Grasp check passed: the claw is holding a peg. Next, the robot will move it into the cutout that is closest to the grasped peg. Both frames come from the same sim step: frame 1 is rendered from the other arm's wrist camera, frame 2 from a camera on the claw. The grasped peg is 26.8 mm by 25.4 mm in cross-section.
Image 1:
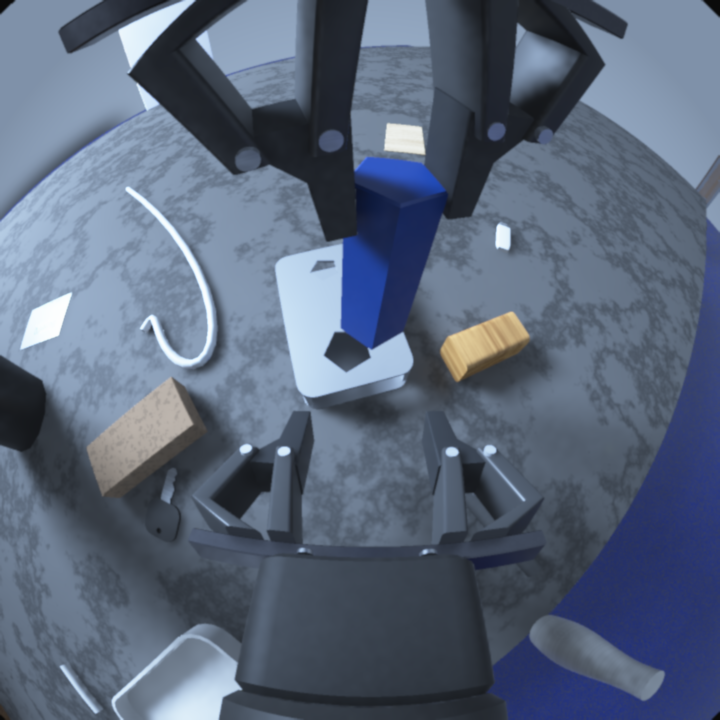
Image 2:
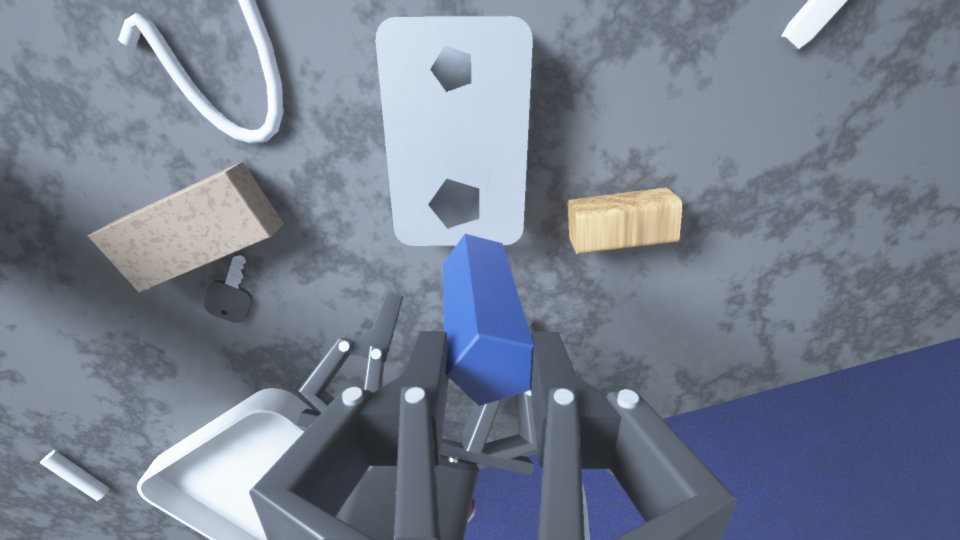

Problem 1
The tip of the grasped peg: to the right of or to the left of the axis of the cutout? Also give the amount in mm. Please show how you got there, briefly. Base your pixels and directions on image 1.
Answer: Tip at (371, 322), cutout at (347, 349)
Gap along the axis ≈ 41.1 mm
Pushed straight in, it lands at (368, 361)
Its miss has a component of 21.2 px to the right
Scale that way ≈ 1.79 px/mm
Offset = 21.2 / 1.79 = 11.8 mm
So: right, 11.8 mm
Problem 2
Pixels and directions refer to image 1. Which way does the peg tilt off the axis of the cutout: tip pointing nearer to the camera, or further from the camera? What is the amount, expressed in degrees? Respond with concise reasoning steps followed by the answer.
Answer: If it were straight, the peg would be seen about 31° from end-on
It's seen about 34° from end-on
Its back end leans 34 - 31 = 3° further from the camera, so its tip points nearer to the camera
So: nearer, 3°
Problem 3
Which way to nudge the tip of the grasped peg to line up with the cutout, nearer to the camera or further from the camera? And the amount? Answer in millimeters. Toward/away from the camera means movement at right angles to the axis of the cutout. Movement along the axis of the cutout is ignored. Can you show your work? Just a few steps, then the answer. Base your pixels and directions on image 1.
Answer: Image 1: tip at (371, 322), cutout at (347, 349)
Image 2: tip at (475, 261), cutout at (456, 204)
Let g be the gap along the axis, d the offset away from image 1's camera, and s the offset to the right in image 1
s ≈ 11.8 mm
In image 1 it looks 11.0 mm out along the axis: 0.45 g + 0.89 d - 0.07 s = 11.0
In image 2 it looks 23.1 mm out along the axis: 0.35 g - 0.92 d + 0.15 s = 23.1
Solving: g = 41.2 mm, d = -7.5 mm
So: further, 7.5 mm
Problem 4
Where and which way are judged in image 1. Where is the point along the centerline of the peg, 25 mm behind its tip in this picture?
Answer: (378, 285)
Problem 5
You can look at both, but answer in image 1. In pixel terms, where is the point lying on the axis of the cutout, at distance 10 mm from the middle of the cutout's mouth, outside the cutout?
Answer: (347, 341)
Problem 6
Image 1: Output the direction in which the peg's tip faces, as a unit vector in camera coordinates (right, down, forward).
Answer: [-0.06, 0.43, 0.90]
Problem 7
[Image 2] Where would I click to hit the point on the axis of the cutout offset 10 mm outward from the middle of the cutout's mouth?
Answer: (455, 212)
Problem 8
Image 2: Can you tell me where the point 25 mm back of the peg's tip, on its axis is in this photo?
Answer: (480, 290)
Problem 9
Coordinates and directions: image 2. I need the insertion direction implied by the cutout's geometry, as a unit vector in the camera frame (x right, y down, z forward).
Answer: [0.00, -0.47, 0.88]
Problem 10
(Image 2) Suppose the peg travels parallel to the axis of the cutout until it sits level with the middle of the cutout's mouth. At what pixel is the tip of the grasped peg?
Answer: (475, 223)
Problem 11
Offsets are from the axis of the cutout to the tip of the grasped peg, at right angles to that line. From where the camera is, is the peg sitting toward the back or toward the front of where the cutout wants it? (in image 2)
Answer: back
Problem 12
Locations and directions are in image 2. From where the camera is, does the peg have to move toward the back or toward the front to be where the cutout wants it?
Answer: front
